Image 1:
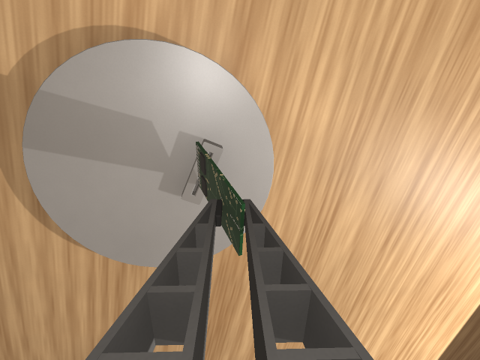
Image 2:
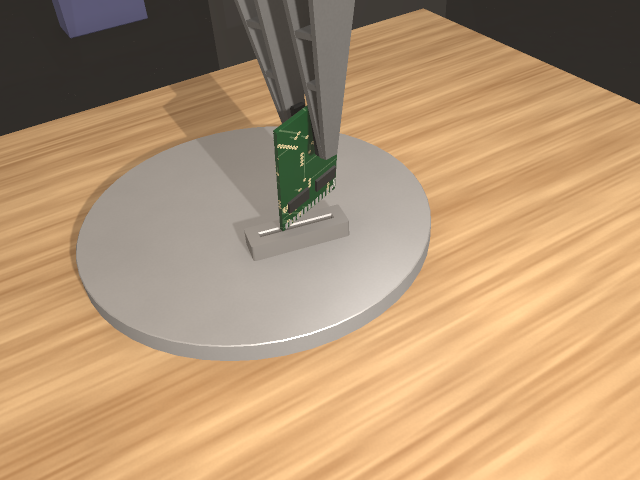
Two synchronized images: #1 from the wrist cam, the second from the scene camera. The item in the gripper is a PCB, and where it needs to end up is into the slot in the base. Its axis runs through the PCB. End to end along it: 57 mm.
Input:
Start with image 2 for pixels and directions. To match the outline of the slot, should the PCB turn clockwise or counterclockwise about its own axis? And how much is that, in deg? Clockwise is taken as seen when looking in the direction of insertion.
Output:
Clockwise, 25 deg
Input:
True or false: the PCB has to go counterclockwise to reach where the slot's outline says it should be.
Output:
False.
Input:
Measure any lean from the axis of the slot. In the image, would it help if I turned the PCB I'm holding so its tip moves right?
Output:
Yes
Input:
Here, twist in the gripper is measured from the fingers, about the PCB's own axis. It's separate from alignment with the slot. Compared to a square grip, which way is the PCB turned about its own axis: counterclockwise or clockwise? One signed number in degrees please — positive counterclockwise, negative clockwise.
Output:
-1
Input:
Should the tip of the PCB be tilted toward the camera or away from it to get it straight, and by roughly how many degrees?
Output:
Toward the camera, 20°
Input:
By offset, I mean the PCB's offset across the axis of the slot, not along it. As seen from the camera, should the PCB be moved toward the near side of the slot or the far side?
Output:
near
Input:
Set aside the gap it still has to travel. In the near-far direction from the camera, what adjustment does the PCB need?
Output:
Move it nearer the camera.
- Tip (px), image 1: [198, 164]
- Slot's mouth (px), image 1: [201, 174]
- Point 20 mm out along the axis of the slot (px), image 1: [201, 189]
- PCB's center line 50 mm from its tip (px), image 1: [234, 220]
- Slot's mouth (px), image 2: [296, 225]
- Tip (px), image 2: [308, 208]
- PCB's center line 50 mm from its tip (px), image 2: [307, 122]
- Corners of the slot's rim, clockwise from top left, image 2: [259, 233], [330, 214], [332, 217], [261, 236]
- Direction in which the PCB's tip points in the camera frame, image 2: [-0.02, 0.50, 0.87]
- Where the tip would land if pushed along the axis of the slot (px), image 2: [308, 214]
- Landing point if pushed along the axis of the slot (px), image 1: [198, 162]
